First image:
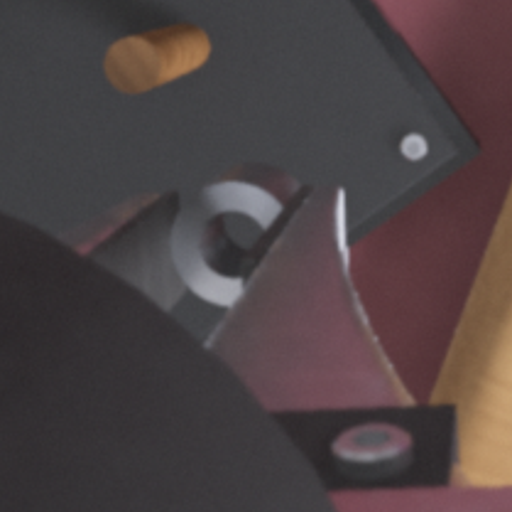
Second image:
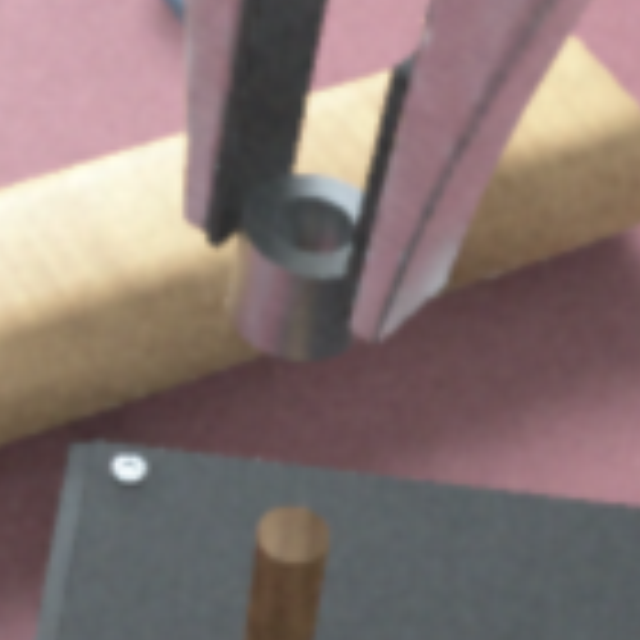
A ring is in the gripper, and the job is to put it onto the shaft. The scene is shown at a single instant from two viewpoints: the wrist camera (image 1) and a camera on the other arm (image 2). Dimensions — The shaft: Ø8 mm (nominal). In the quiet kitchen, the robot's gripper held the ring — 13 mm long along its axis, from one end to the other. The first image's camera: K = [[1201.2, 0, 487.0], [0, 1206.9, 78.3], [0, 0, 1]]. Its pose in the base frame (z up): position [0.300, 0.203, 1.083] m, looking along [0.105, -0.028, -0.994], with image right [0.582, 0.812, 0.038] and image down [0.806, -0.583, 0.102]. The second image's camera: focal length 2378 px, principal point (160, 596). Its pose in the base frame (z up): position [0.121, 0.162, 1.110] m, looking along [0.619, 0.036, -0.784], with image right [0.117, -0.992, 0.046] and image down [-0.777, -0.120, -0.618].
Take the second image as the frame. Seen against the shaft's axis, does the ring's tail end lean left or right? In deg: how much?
Right, 3°

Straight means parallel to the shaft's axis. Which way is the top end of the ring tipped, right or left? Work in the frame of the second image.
It's tipped right.

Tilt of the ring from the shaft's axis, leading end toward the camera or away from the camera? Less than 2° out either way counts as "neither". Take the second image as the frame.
neither

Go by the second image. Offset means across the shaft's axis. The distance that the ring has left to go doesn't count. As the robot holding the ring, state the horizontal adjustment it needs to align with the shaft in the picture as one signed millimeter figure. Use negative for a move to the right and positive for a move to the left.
-2.9 mm

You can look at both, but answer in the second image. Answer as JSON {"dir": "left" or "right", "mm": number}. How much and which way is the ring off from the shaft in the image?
{"dir": "left", "mm": 2.9}

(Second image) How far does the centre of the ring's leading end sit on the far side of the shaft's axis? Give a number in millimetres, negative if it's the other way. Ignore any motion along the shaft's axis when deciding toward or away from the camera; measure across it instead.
+27.2
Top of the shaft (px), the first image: (132, 65)
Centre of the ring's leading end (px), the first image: (255, 219)
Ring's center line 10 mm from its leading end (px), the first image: (239, 237)
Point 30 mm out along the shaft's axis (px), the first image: (67, 89)
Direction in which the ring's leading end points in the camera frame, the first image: [0.02, -0.12, 0.99]
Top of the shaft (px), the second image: (293, 534)
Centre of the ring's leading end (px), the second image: (296, 310)
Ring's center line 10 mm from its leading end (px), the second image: (310, 247)
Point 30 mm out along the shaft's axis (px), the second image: (321, 340)
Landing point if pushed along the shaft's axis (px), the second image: (291, 352)
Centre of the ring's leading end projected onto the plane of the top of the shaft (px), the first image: (262, 208)
